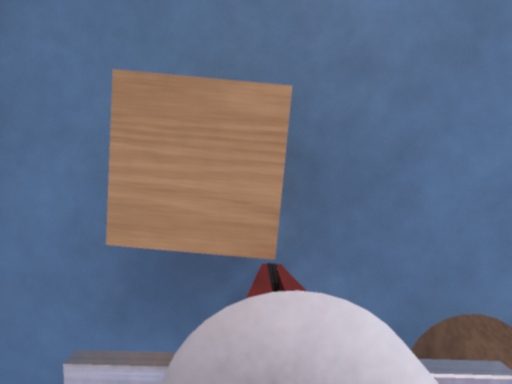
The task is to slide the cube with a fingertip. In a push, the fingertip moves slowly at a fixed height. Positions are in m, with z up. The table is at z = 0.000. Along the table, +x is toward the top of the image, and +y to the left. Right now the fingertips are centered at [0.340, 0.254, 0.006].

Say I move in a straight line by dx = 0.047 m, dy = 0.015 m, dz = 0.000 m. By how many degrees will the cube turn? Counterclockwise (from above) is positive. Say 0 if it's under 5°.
10

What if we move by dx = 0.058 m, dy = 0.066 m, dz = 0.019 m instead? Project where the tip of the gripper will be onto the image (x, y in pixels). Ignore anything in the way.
[134, 170]
